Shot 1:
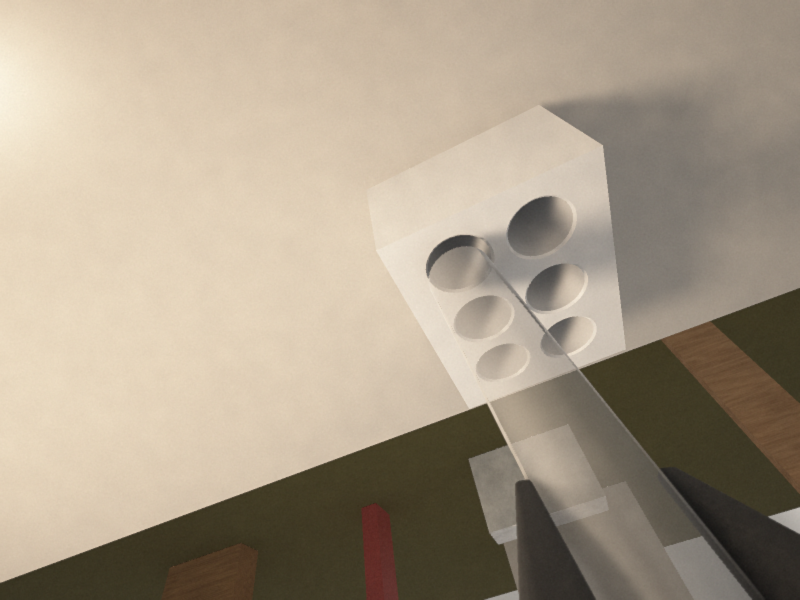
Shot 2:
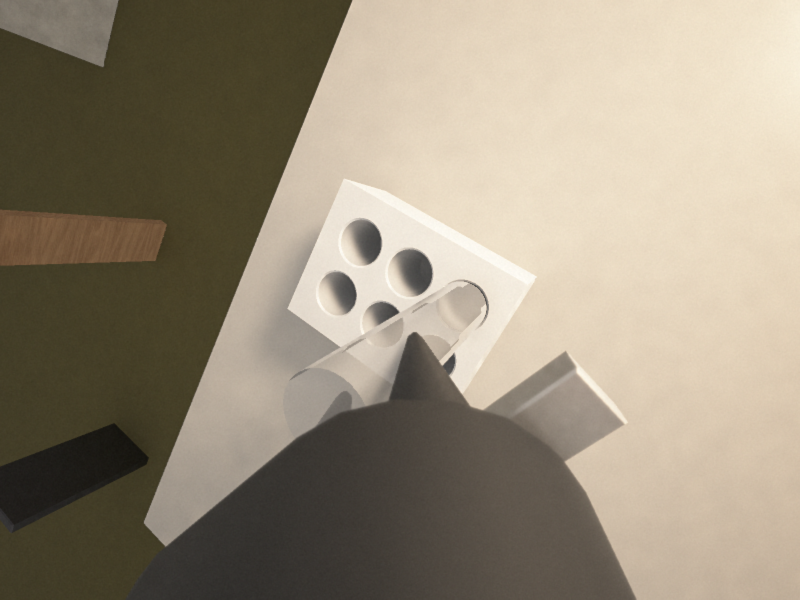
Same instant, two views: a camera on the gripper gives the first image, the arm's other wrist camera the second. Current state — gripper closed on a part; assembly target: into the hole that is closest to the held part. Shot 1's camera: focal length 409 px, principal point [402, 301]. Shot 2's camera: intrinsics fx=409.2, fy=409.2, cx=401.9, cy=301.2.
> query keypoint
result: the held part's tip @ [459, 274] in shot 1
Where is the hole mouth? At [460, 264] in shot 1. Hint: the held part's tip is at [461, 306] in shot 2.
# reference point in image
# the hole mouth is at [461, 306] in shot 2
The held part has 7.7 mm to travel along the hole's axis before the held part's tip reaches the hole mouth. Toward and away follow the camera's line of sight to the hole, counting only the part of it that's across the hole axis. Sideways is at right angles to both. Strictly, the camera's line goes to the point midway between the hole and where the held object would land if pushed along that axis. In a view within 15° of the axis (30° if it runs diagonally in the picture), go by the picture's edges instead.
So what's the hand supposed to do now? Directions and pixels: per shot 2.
Swing the part's tail end 4 degrees toward the top of the picture and 4 degrees to the near side, pivoting on its tip. Move the part 2.3 mm to the far side. Then guide it straight in.
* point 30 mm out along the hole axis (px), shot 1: [478, 306]
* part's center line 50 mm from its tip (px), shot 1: [507, 348]
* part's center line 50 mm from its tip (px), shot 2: [431, 330]
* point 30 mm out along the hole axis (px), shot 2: [447, 314]
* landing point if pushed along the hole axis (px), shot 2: [464, 304]
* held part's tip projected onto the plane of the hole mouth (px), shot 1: [455, 265]
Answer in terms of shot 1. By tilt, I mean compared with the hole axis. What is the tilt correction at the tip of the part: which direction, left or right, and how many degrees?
Right, 6°
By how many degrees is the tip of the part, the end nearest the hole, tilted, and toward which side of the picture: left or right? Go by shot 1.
6° to the left
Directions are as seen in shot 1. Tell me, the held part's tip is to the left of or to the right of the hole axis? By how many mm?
left, 2.1 mm
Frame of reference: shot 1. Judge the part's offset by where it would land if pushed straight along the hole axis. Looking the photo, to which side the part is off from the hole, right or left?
Left
